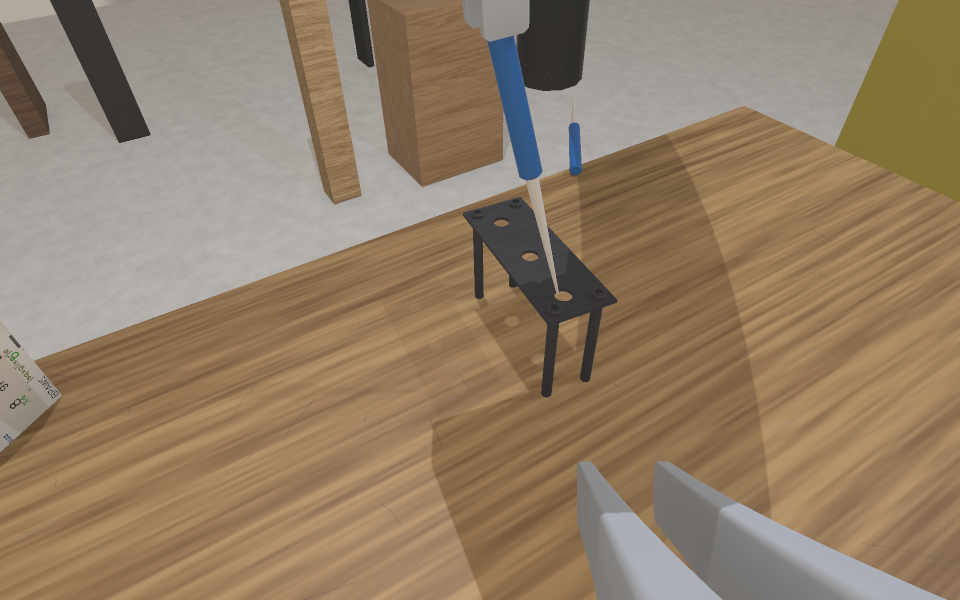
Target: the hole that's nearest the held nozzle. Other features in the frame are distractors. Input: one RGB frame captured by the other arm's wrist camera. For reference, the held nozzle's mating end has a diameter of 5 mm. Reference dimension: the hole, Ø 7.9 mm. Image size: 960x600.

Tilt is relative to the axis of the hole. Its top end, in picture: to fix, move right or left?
right

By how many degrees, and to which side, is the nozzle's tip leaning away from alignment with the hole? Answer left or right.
15 degrees, right

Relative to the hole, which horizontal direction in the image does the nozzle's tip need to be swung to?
Left

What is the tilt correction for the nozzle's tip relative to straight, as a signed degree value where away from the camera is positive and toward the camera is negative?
+5°

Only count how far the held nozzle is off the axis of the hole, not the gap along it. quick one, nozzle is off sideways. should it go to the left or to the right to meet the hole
to the right

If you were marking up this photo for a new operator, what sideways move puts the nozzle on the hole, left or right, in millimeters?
Right, 2 mm

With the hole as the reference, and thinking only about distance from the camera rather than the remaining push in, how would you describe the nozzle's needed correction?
Further from the camera
